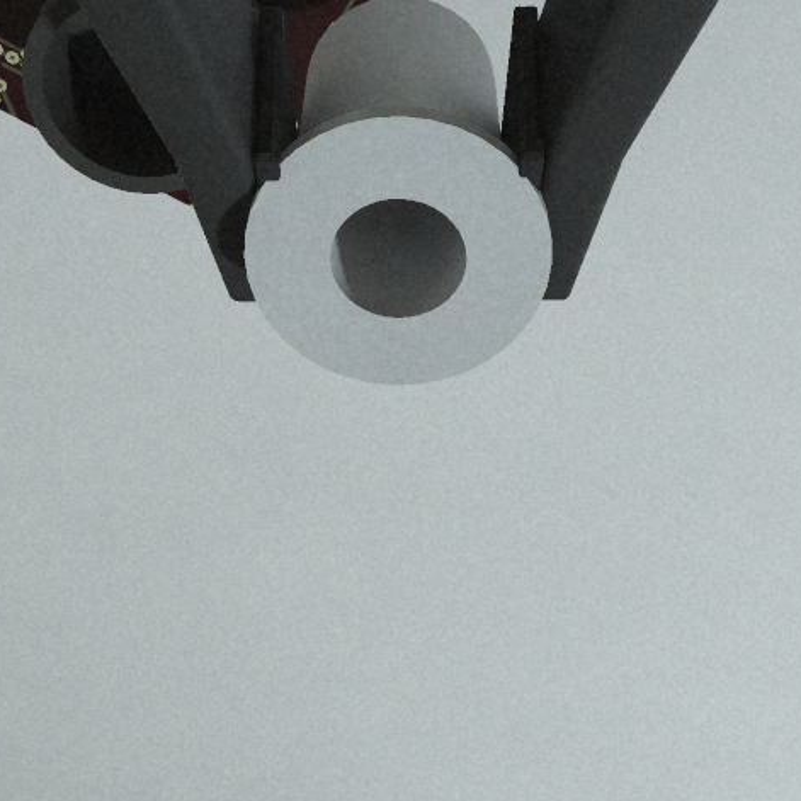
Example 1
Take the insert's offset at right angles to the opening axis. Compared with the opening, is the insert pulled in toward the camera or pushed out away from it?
Pulled in
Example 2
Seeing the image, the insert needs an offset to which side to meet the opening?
The left
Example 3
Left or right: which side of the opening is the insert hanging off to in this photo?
right
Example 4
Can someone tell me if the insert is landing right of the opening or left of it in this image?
It's landing right of it.
